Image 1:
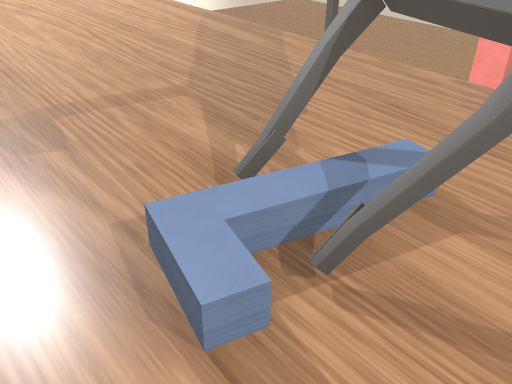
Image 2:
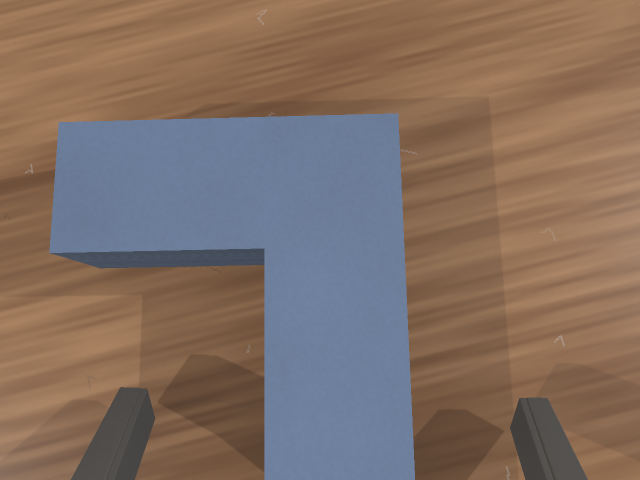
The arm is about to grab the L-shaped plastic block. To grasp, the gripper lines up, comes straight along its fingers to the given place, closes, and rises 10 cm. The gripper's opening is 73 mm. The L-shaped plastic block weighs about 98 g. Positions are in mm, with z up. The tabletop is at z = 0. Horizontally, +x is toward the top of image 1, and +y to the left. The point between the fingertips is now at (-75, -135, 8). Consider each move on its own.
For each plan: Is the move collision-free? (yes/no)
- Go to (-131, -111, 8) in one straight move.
no
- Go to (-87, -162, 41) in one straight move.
yes
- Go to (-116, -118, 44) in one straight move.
yes
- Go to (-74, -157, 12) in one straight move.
yes
